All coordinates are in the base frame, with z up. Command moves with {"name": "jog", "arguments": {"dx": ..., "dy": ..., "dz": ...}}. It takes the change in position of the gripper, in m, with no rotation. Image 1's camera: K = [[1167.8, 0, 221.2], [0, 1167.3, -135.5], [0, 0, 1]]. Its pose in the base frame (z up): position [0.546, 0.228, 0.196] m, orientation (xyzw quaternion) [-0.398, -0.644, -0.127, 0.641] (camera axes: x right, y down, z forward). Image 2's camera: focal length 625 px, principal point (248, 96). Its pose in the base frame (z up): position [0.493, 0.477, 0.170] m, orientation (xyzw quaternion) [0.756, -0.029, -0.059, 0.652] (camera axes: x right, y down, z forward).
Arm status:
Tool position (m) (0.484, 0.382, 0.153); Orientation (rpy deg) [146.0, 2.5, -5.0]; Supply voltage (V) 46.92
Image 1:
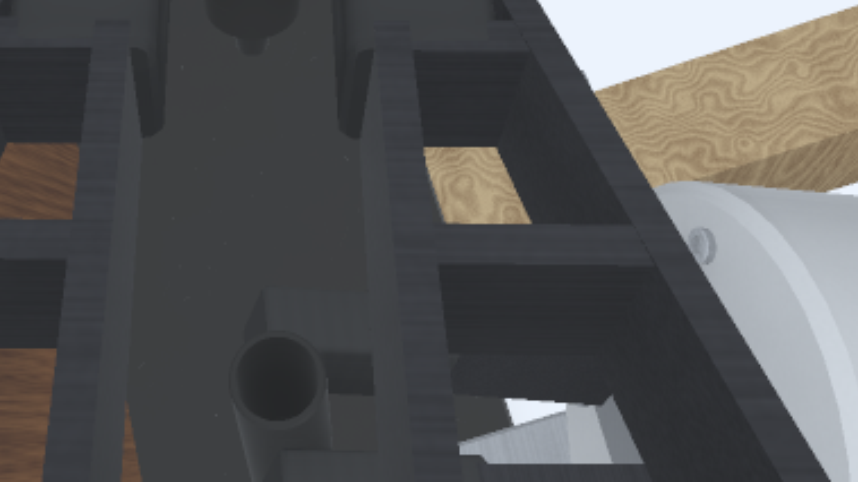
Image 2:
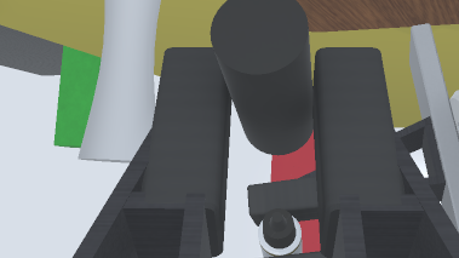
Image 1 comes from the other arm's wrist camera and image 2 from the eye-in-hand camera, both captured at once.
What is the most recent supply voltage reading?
46.92 V
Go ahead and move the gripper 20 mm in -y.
{"name": "jog", "arguments": {"dx": 0.000, "dy": -0.020, "dz": 0.000}}
